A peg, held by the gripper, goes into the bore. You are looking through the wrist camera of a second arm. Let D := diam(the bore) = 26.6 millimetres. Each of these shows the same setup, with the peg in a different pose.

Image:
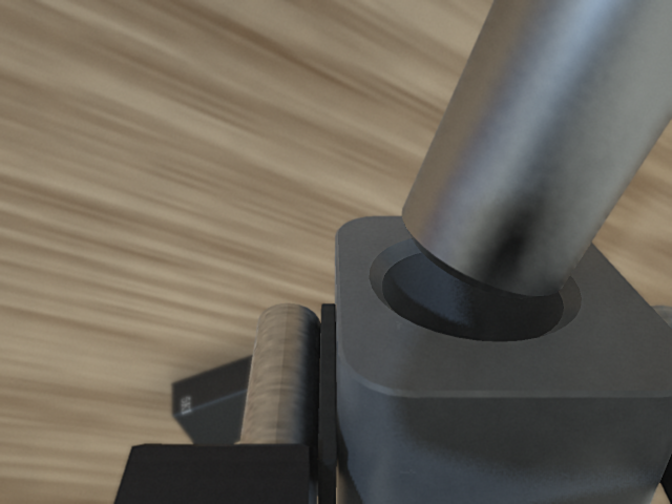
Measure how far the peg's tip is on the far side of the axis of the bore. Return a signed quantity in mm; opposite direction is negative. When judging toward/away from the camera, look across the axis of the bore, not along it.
0

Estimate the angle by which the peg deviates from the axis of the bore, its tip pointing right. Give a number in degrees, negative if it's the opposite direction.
-18

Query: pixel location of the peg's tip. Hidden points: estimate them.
[475, 253]

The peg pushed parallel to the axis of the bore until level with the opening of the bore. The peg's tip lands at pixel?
[471, 280]

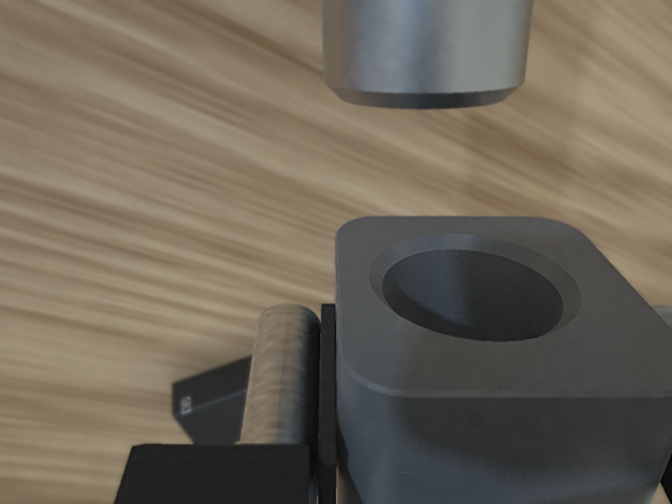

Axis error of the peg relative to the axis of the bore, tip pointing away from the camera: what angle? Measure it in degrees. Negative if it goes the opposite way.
-4

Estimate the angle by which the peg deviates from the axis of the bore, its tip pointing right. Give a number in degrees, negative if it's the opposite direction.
+3

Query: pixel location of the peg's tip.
[420, 96]

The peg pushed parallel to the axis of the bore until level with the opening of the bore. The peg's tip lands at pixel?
[406, 277]

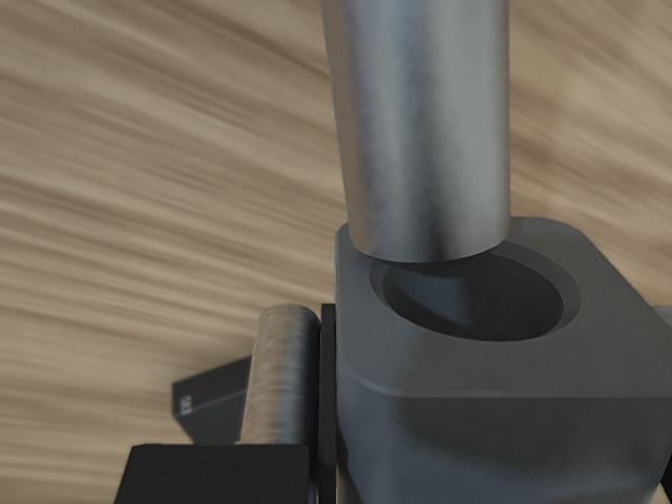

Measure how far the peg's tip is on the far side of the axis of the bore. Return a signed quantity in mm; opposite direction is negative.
+6

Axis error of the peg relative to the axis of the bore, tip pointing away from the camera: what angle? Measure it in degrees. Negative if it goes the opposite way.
-3

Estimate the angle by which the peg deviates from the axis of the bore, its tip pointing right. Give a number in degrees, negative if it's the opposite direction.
+9

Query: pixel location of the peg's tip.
[429, 240]

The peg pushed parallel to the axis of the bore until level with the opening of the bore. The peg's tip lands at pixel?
[427, 255]

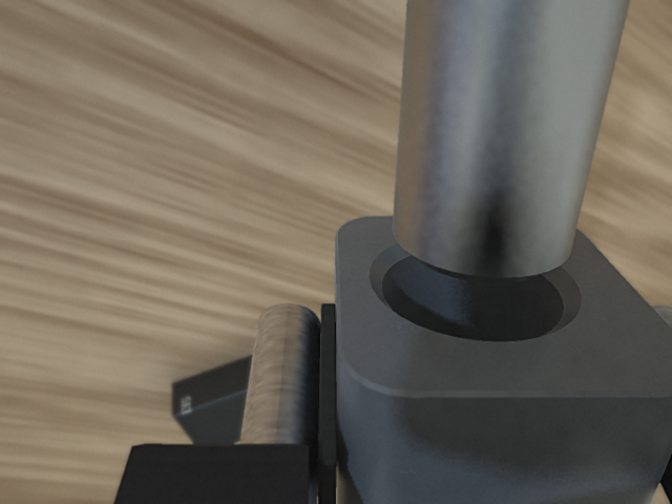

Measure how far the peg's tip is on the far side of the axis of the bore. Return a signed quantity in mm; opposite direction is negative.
0

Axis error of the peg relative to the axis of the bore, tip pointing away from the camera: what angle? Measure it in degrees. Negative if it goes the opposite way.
0

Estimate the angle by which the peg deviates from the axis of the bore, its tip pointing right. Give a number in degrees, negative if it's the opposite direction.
0

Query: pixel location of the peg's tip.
[477, 245]

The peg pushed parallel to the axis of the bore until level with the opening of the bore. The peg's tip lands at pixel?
[472, 280]
